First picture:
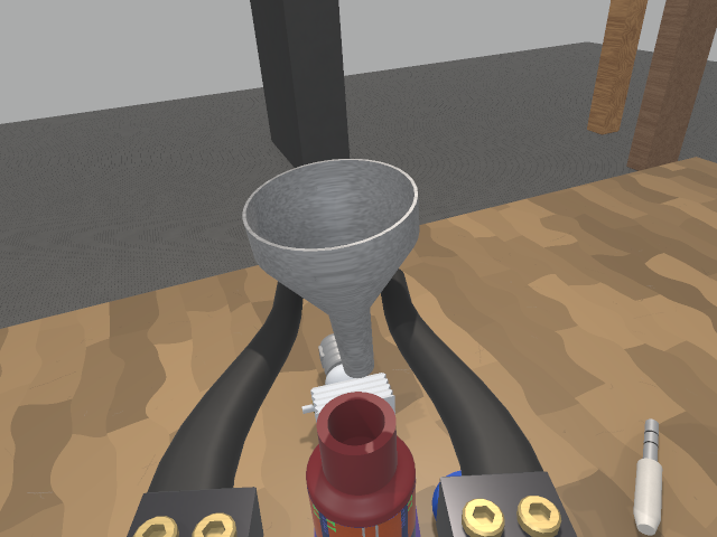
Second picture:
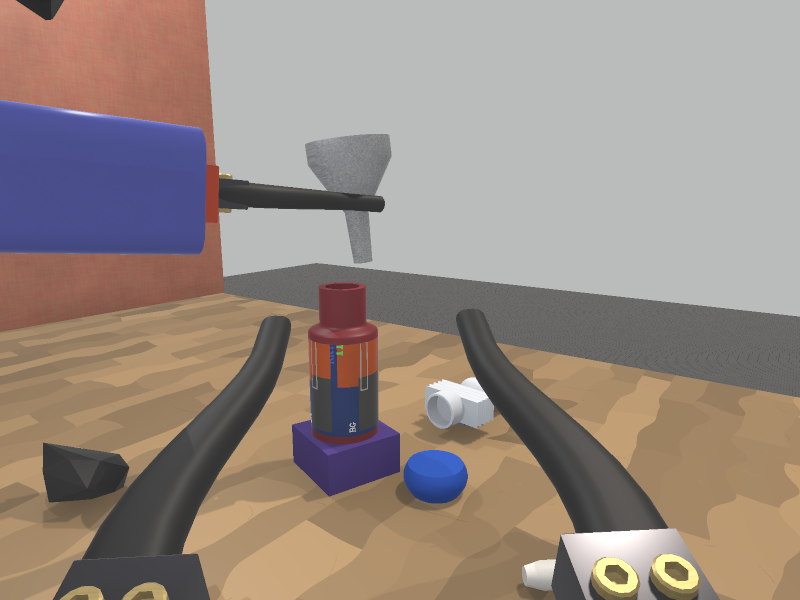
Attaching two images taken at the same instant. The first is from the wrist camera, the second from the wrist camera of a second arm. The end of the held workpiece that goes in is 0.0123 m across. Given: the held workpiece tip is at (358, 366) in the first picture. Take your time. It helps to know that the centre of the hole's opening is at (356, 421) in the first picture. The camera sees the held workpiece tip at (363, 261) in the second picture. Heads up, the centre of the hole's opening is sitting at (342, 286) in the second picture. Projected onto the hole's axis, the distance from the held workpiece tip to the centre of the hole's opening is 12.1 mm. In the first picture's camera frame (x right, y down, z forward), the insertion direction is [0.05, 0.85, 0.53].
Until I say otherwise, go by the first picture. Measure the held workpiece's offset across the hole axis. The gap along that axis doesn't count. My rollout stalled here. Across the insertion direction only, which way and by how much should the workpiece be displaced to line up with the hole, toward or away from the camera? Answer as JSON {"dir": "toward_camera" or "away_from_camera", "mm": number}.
{"dir": "toward_camera", "mm": 12}
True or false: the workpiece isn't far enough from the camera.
False
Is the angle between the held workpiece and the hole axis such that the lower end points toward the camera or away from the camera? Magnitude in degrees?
away, 6 degrees
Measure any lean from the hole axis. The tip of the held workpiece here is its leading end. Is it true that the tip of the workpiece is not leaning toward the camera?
Yes
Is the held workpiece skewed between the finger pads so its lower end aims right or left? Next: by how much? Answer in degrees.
right, 6 degrees
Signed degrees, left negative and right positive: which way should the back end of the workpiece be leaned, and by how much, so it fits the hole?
+4°
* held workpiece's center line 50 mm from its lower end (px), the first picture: (336, 238)
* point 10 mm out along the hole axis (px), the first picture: (354, 398)
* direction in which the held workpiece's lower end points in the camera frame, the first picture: [0.11, 0.78, 0.61]
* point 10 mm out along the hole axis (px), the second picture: (341, 267)
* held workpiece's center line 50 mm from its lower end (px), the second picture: (350, 164)
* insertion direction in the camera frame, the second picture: [0.00, 0.98, 0.21]
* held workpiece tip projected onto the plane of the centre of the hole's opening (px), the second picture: (363, 284)
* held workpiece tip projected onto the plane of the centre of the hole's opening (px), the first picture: (361, 393)
